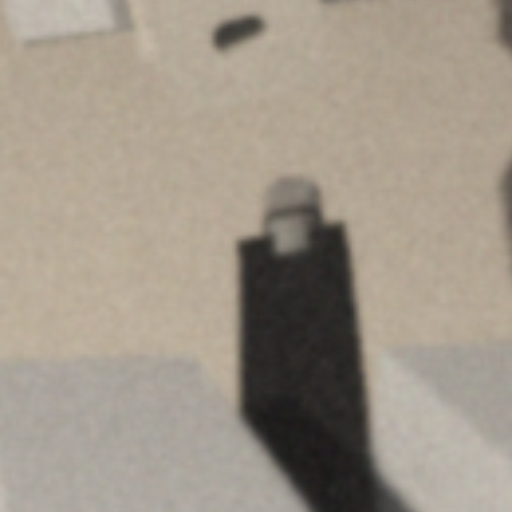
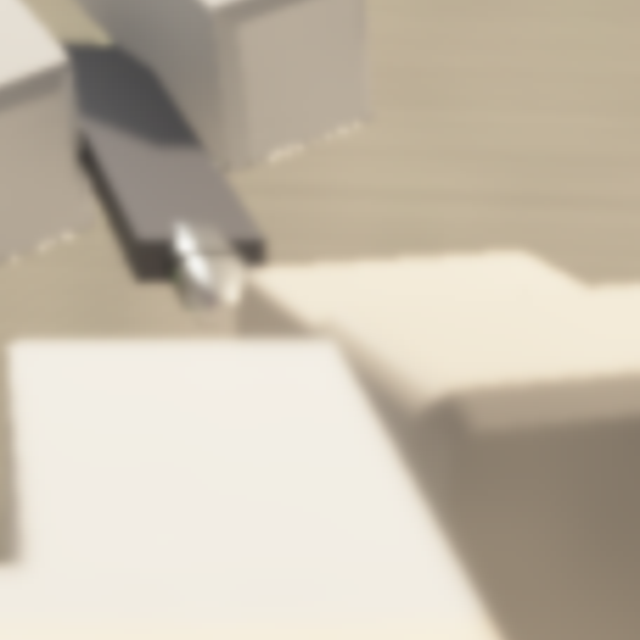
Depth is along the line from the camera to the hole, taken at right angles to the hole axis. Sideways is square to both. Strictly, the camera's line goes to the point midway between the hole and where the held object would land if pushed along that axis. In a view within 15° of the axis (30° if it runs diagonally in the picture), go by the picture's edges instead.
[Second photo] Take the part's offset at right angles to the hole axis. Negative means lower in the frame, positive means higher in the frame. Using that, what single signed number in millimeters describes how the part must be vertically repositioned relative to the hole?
+1.6 mm

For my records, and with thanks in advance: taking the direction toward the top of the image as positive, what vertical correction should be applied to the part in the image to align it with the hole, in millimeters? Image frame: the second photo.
+1.6 mm

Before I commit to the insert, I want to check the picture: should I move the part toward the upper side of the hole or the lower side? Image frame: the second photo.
Move it toward the upper side in the picture.

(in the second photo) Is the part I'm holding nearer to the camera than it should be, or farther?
It's farther than it should be.

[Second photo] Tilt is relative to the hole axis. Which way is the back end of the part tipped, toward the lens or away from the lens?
Away from the lens

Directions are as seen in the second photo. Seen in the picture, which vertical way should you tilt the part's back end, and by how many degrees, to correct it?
Down, 8.7°

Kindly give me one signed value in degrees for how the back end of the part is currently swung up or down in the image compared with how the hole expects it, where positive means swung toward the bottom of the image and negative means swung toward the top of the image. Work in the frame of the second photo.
-8.7°

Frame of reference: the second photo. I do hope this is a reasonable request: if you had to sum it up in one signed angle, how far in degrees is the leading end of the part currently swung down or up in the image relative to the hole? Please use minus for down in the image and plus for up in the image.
-8.7°
